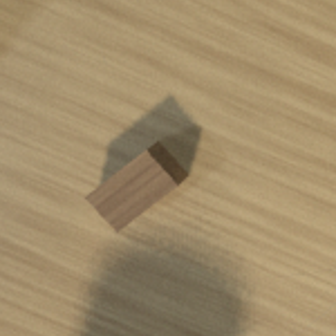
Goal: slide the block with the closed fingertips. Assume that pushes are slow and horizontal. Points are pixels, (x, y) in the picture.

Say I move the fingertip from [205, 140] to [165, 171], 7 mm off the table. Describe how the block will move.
It slides along with almost no turn.
